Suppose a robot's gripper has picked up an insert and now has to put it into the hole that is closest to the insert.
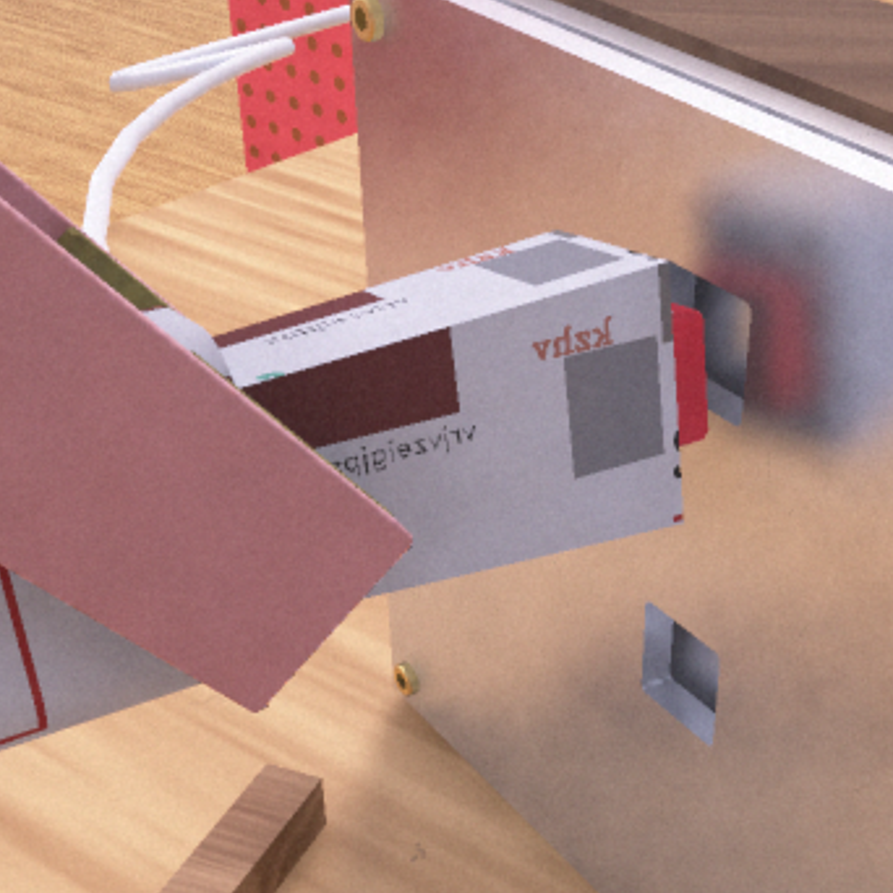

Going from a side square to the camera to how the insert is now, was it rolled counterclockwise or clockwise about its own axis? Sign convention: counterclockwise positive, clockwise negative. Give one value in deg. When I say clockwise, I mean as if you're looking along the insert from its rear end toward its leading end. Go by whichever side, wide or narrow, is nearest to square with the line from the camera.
-21
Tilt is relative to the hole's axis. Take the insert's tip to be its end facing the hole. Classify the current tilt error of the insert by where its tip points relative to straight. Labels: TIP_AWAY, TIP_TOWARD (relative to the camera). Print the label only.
TIP_TOWARD
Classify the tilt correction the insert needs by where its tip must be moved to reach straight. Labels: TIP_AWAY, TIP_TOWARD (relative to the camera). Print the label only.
TIP_AWAY
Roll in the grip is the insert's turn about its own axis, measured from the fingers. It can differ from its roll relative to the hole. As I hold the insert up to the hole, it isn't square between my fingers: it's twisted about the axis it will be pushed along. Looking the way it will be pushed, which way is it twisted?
Counterclockwise
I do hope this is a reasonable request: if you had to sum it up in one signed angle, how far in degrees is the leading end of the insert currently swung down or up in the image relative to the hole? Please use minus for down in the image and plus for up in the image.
-2°
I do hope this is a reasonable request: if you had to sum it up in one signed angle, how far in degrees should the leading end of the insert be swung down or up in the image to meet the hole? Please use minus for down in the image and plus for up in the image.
+2°
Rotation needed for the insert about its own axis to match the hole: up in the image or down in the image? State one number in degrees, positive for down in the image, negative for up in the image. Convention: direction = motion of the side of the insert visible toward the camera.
11
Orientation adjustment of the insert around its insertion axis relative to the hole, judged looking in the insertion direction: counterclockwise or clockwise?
clockwise
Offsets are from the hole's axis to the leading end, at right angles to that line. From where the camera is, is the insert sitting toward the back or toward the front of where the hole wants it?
back
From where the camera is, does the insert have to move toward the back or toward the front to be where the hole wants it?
front
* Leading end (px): [668, 361]
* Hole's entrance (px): [702, 343]
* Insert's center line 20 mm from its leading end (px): [484, 411]
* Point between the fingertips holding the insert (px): [252, 526]
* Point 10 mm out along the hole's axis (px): [618, 369]
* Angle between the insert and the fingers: 51°
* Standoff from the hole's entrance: 3.7 mm
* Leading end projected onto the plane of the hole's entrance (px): [698, 352]
